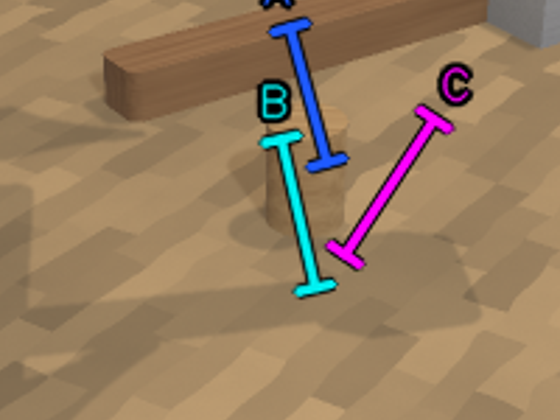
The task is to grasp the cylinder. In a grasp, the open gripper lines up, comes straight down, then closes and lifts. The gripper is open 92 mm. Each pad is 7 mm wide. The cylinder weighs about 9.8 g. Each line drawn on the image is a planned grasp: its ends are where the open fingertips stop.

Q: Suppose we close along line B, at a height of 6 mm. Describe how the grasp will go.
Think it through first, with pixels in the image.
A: Open fingertips: [281, 139] and [315, 287]
Way in: clear.
The fingers overlap it by 28 mm from their tips.
Width at the pads: 24 mm
Once gripped, the pads press on it head-on.
Weight: about 9.8 g
Center of mass: [305, 169], 3 mm horizontally from the middle of where it's gripped
The pads can hold that.
Answer: It's held firmly, and lifts cleanly.
